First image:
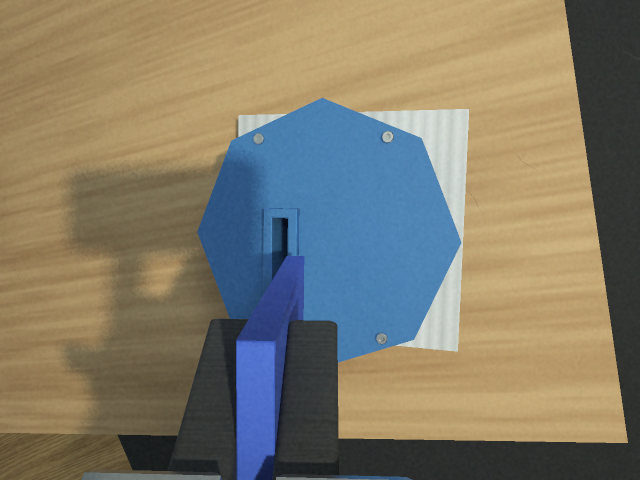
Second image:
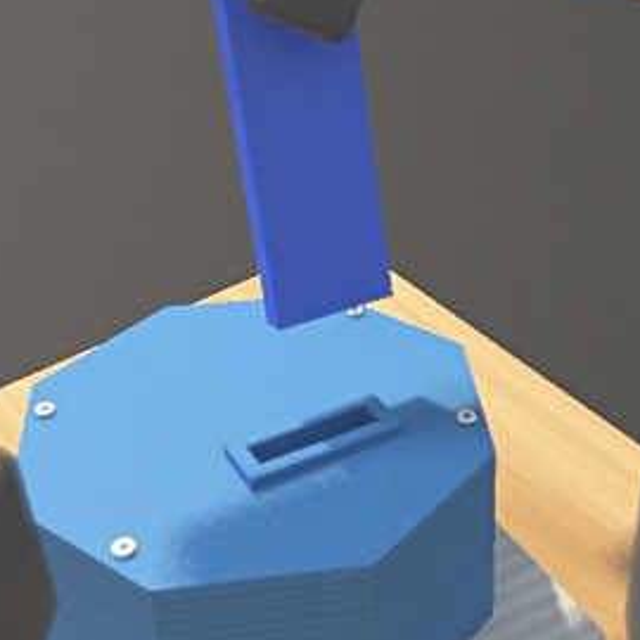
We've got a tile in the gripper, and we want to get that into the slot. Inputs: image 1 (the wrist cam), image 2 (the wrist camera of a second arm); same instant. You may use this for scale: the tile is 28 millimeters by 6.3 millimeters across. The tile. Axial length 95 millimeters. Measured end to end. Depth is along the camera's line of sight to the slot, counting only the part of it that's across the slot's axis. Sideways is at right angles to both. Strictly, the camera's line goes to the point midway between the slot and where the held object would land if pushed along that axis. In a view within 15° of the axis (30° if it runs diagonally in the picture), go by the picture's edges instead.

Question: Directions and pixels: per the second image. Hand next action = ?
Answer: Swing the tile's tail end 5.1 degrees right and 12.9 degrees to the near side, pivoting on its leading end. Move the tile 0.0054 m left and 0.0172 m to the near side. Then push it straight in.
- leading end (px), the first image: (295, 294)
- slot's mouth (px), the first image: (279, 252)
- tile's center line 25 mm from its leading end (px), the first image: (289, 312)
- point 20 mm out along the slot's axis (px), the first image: (260, 259)
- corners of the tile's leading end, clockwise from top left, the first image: (286, 255), (304, 256), (303, 332), (286, 331)
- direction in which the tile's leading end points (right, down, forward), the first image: [0.02, -0.11, 0.99]
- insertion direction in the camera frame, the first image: [0.25, -0.09, 0.96]
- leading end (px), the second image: (331, 310)
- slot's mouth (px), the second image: (314, 432)
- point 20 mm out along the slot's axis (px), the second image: (308, 355)
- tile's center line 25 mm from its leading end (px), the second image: (314, 201)
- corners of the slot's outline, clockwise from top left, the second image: (247, 446), (364, 403), (379, 419), (260, 463)
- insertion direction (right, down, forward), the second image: [0.00, 0.88, 0.48]
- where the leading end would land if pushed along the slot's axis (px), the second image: (335, 384)
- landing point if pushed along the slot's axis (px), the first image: (310, 284)
